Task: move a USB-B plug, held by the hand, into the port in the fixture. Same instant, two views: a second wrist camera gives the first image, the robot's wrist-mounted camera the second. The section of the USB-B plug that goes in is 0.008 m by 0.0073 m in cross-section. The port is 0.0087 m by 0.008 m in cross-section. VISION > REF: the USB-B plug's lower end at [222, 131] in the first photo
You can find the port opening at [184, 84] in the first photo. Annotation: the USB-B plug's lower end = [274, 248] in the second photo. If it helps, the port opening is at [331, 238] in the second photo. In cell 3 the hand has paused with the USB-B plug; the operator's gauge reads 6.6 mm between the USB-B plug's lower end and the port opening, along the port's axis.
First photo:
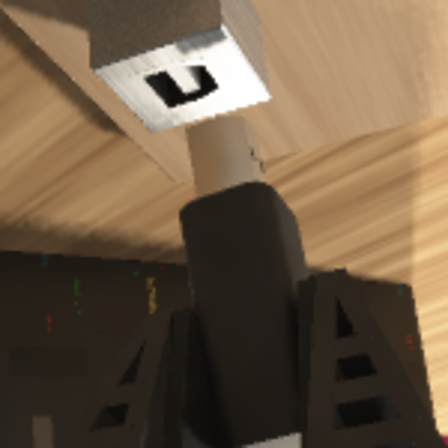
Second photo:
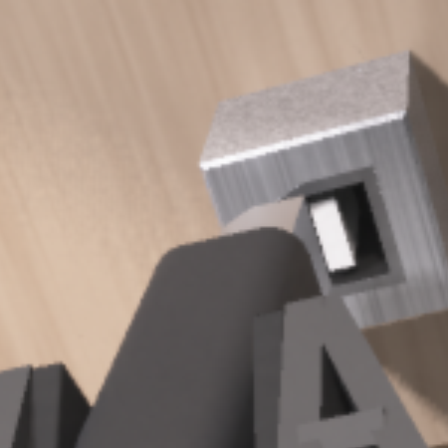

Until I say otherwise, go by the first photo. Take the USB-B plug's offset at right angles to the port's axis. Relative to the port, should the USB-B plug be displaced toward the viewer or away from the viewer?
Toward the viewer

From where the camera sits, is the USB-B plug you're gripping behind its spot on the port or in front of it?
Behind

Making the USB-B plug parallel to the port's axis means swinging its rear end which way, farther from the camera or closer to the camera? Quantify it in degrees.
1° farther

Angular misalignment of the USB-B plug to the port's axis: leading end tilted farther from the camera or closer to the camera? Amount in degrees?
1° farther

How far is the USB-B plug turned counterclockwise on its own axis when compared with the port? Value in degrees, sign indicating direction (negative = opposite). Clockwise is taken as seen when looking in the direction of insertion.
0

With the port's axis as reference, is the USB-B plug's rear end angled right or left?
right

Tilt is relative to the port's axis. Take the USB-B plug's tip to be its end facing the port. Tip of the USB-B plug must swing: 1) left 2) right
2
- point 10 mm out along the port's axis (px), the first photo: [190, 150]
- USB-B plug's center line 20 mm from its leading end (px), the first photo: [250, 271]
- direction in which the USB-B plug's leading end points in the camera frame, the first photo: [-0.18, -0.94, 0.30]
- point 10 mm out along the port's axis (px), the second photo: [324, 292]
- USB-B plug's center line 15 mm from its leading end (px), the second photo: [244, 339]
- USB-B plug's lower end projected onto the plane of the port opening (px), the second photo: [281, 214]
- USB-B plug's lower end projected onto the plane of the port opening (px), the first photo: [217, 89]

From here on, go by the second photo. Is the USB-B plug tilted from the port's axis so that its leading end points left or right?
right

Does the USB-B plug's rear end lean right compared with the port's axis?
no

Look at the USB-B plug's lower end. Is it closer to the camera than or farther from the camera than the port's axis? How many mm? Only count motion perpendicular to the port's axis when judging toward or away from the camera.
2 mm closer
